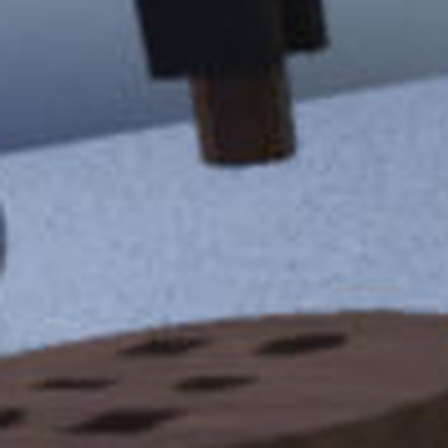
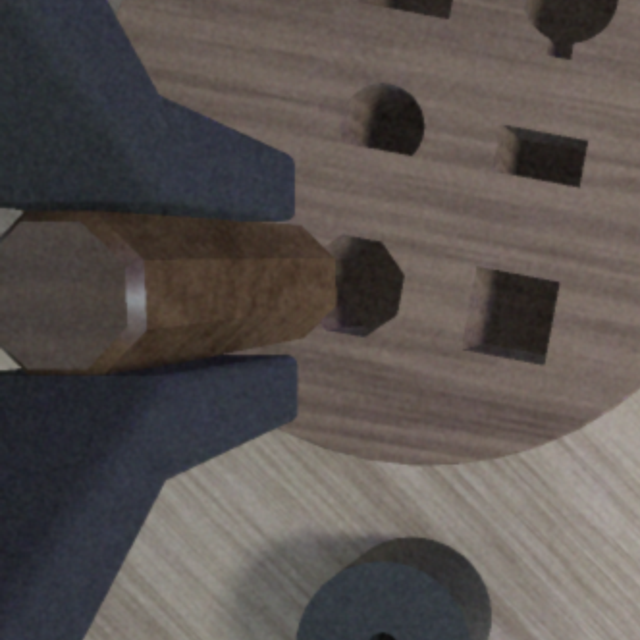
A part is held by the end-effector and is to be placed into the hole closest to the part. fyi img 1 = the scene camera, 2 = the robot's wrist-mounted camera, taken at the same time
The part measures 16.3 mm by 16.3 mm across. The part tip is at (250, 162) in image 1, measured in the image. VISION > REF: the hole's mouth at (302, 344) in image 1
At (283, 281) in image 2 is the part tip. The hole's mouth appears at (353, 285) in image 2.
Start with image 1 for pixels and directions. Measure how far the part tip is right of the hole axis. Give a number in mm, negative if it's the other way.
-3.7
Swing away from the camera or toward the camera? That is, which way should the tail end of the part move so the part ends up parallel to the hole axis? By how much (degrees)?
toward, 2°
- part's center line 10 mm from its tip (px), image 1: (242, 107)
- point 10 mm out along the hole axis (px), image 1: (293, 291)
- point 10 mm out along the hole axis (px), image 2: (330, 285)
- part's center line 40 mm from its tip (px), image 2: (85, 293)
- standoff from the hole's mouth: 34.3 mm
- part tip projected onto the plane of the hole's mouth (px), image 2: (373, 282)
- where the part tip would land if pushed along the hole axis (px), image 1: (282, 346)
